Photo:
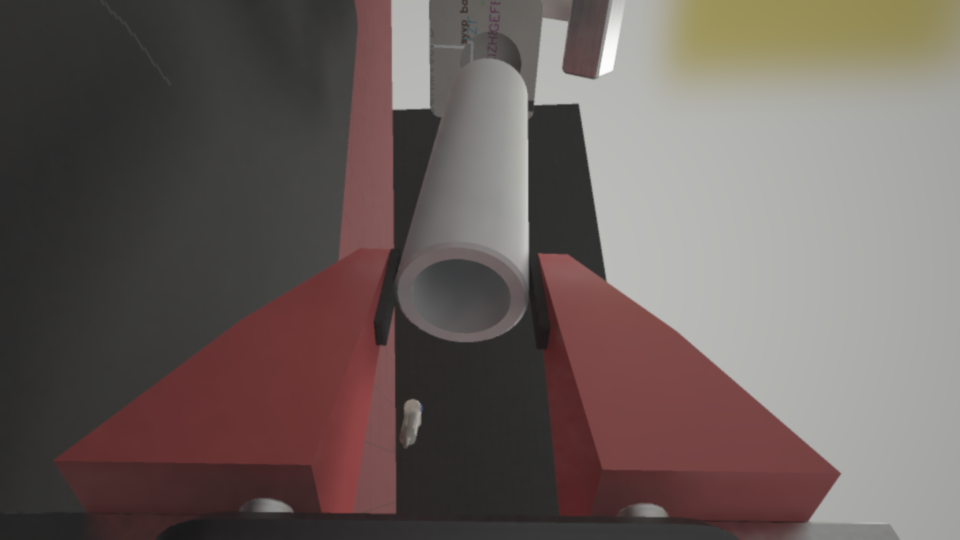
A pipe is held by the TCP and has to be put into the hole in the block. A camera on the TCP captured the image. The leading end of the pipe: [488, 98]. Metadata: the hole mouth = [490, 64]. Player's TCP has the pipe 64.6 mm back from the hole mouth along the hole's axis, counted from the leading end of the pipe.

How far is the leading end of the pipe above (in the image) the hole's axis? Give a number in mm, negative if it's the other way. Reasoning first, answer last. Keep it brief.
Tip at [488, 98], hole at [490, 64]
Gap along the axis ≈ 64.6 mm
Pushed straight in, it lands at [485, 50]
Its miss has a component of 13.8 px toward the top of the picture
Scale that way ≈ 2.55 px/mm
Offset = 13.8 / 2.55 = 5.4 mm
=> 5.4
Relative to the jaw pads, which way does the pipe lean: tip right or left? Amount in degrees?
4 deg right
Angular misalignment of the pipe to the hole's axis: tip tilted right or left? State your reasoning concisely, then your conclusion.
Tip at [488, 98]
50 mm back along its center line: [477, 179]
If it were straight, that would be at [492, 162]
The difference has a component of 15.2 px left
At about 4.2 px/mm, that's 15.2 / 4.2 = 3.6 mm
Its back end leans asin(3.6 / 50) = 4° that way, so its tip points right
=> Right
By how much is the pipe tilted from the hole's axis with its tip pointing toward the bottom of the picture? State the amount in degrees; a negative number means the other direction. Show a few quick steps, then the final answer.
Tip at [488, 98]
50 mm back along its center line: [477, 179]
If it were straight, that would be at [492, 162]
The difference has a component of 17.4 px toward the bottom of the picture
At about 3.91 px/mm, that's 17.4 / 3.91 = 4.5 mm
Its back end leans asin(4.5 / 50) = 5° that way, so its tip points toward the top of the picture
=> -5
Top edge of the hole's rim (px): [490, 31]
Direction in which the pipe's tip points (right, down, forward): [0.06, -0.64, 0.77]
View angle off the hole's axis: 14 deg
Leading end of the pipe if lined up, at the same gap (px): [495, 115]
